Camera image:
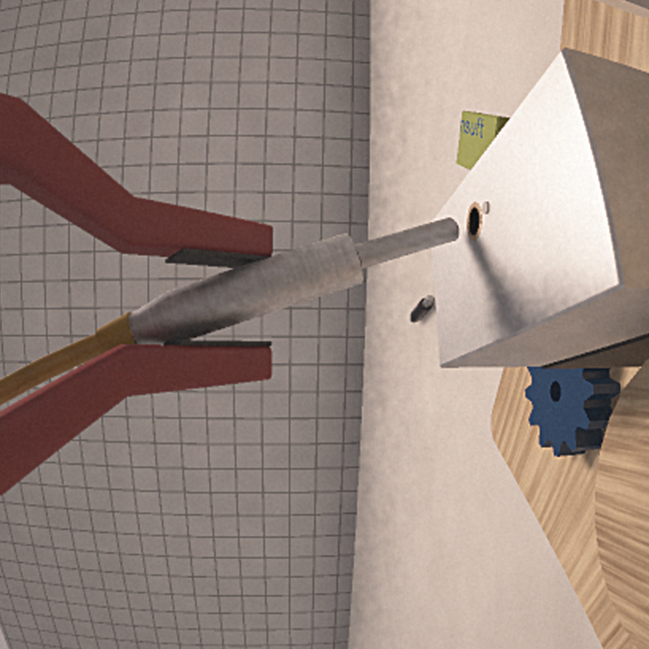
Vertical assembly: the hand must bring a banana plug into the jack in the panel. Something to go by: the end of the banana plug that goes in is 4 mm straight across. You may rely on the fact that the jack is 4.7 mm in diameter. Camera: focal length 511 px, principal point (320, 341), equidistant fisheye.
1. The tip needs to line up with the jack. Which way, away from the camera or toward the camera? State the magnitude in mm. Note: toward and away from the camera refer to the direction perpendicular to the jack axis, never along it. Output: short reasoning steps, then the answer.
Tip at (455, 227), jack at (474, 221)
Gap along the axis ≈ 1.9 mm
Pushed straight in, it lands at (466, 228)
Its miss has a component of 7.8 px away from the camera
Scale that way ≈ 2.35 px/mm
Offset = 7.8 / 2.35 = 3.3 mm
Answer: Toward, 3.3 mm
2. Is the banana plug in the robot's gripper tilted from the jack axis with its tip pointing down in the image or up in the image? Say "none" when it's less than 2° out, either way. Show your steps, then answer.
Tip at (455, 227)
50 mm back along its center line: (158, 322)
If it were straight, that would be at (144, 220)
The difference has a component of 100.4 px down in the image
At about 6.4 px/mm, that's 100.4 / 6.4 = 15.7 mm
Its tail end leans asin(15.7 / 50) = 18° that way, so its tip points up in the image
Answer: Up
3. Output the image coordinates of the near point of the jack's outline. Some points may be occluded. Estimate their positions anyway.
(480, 221)
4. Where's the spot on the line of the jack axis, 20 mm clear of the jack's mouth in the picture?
(350, 213)
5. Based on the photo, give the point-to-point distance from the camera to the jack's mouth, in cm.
8.3 cm
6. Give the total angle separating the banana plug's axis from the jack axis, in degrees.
19°
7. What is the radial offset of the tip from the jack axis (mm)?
3.6 mm
